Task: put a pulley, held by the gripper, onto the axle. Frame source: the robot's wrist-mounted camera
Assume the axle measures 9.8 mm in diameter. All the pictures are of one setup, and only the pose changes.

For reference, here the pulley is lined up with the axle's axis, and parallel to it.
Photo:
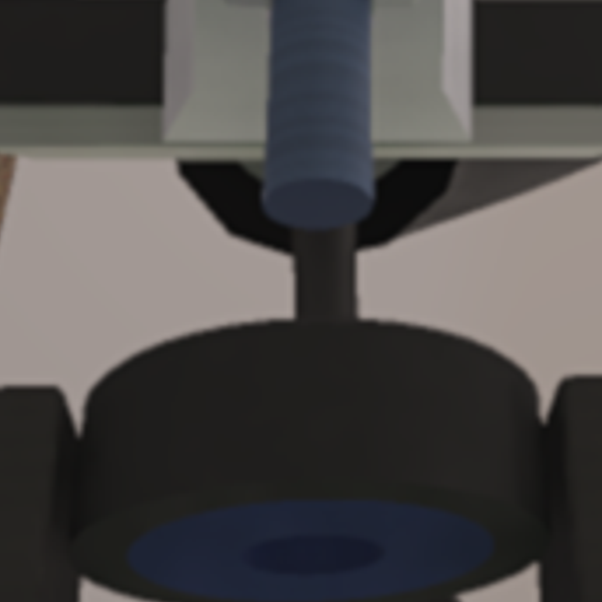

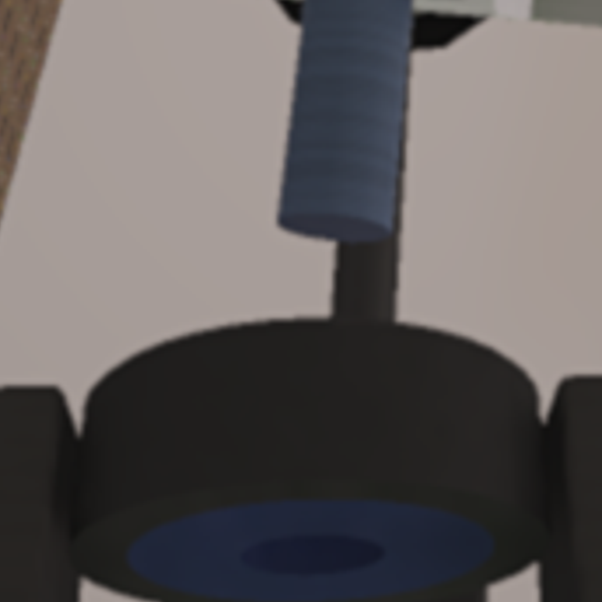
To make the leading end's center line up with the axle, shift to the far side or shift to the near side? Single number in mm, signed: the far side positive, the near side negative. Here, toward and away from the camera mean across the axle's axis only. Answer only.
-2.5
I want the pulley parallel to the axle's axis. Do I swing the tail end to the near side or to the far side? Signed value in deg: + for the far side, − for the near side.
+13
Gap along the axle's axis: 14.1 mm

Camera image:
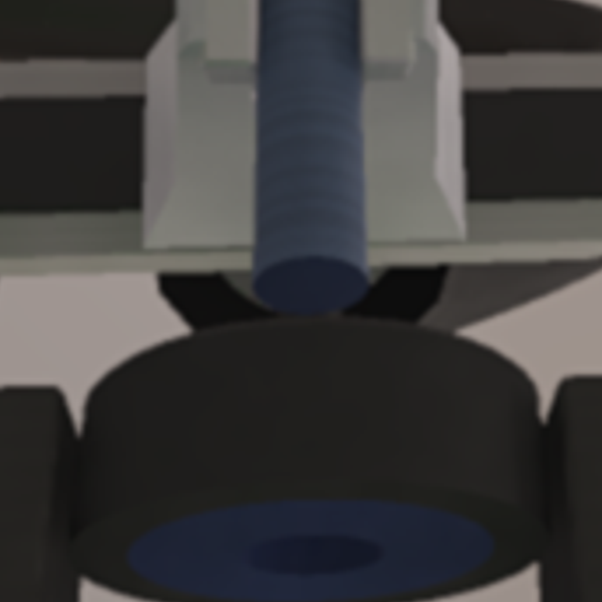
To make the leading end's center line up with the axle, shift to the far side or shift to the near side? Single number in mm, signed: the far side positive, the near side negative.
-4.0
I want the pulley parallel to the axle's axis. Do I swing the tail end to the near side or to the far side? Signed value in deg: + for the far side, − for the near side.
-5
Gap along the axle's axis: 8.6 mm

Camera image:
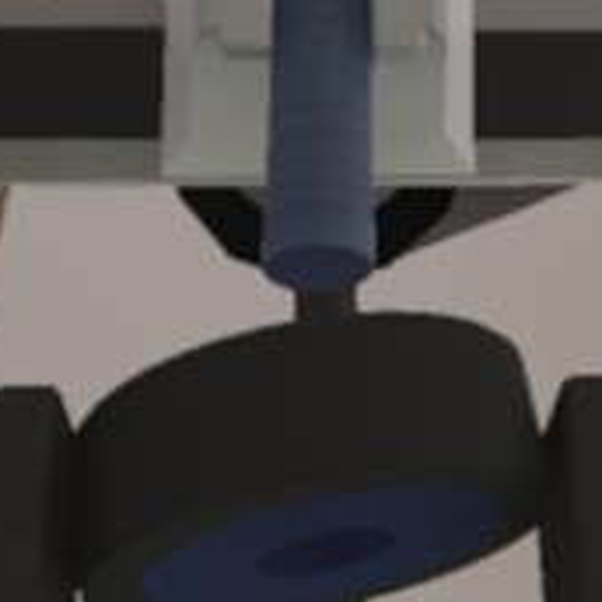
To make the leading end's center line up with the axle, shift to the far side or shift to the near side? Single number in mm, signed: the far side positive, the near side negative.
+1.3
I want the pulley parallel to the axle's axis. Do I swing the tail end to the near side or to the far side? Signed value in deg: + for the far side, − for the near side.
0
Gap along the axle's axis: 12.5 mm

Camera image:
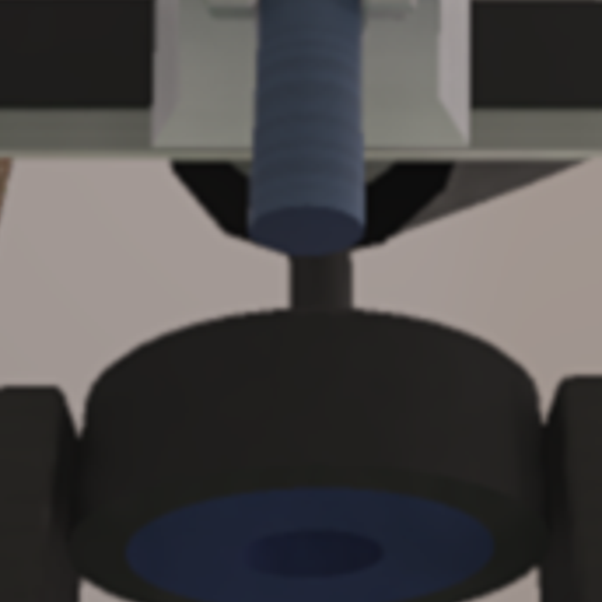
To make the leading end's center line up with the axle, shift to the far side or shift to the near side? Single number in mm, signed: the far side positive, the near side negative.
-4.4
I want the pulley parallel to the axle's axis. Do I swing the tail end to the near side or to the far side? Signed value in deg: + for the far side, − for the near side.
+4
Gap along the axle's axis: 13.5 mm

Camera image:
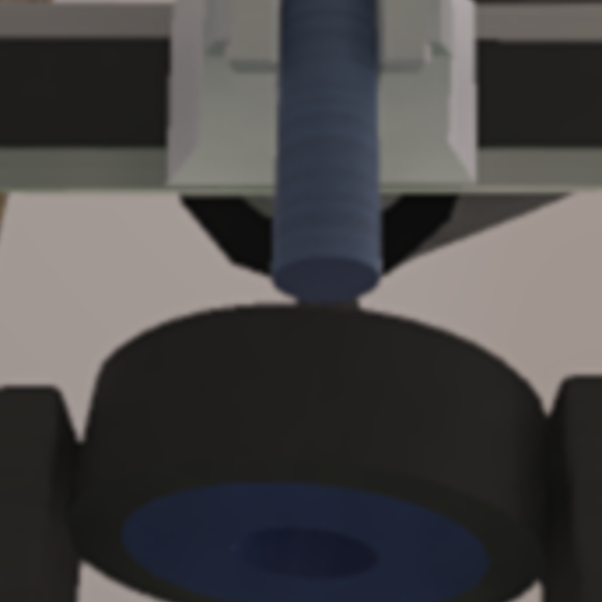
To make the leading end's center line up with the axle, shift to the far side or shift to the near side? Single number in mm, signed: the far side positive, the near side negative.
+4.2
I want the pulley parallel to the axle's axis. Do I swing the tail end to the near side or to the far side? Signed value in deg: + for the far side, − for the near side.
+4
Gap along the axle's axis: 13.0 mm

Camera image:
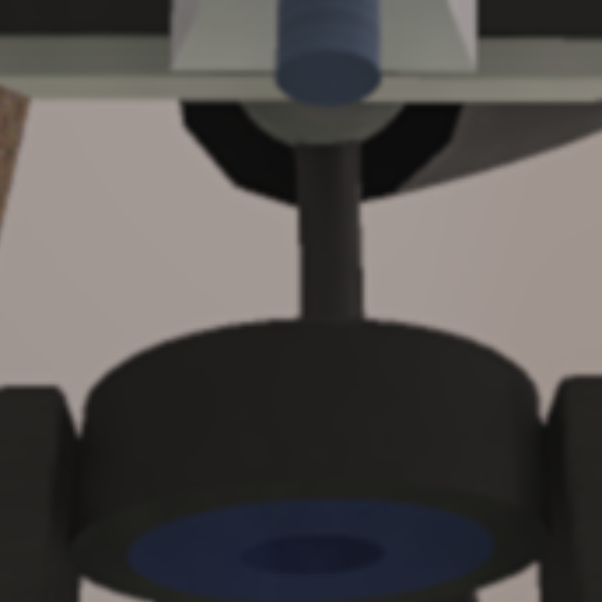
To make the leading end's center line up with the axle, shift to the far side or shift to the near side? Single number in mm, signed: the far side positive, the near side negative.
-4.5
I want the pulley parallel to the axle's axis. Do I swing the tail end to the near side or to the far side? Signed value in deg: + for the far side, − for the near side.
0
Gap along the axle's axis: 28.7 mm

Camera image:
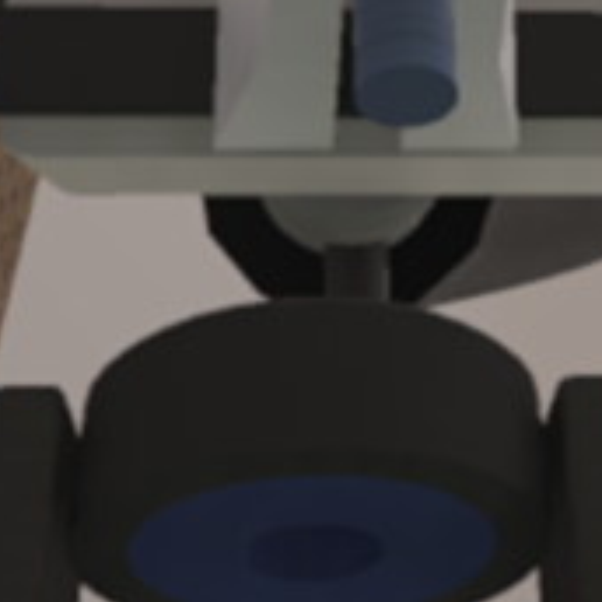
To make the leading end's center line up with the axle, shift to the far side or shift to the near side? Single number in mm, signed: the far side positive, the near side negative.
-4.5
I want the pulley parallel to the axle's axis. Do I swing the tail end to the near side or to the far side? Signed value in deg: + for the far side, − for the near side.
0
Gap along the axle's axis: 28.4 mm
